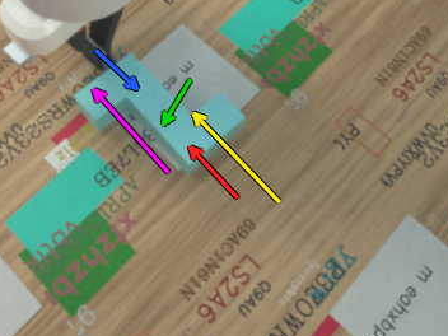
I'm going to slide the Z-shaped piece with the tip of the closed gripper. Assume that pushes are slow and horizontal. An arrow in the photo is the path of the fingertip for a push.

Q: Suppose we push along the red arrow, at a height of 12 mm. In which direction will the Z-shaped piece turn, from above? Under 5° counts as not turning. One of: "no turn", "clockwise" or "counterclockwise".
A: no turn
